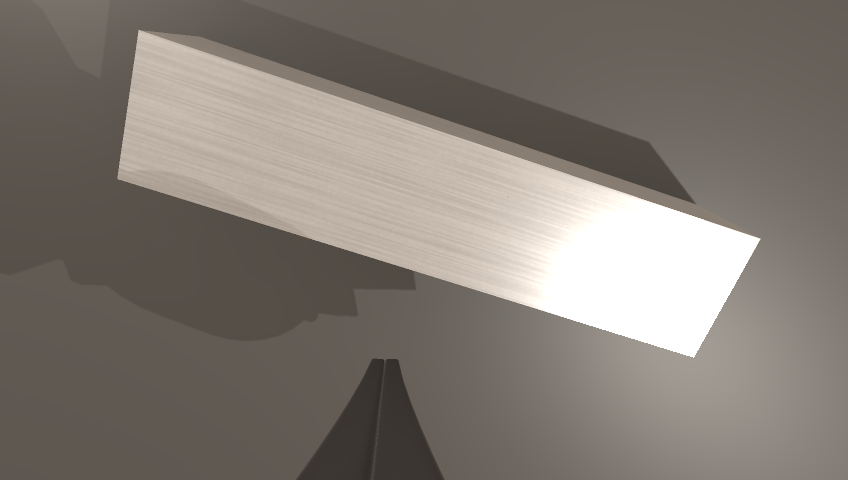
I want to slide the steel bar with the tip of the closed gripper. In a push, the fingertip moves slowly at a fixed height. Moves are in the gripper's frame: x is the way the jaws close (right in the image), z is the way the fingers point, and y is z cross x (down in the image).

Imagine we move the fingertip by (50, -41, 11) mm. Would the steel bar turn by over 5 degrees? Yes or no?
Yes
